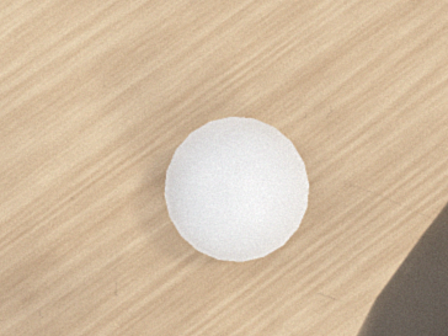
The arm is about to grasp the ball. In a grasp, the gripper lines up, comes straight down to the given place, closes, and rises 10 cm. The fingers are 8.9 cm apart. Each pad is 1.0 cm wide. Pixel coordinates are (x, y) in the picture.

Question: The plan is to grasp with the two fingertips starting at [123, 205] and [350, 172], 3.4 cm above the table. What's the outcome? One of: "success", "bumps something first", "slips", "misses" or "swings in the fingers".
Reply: success
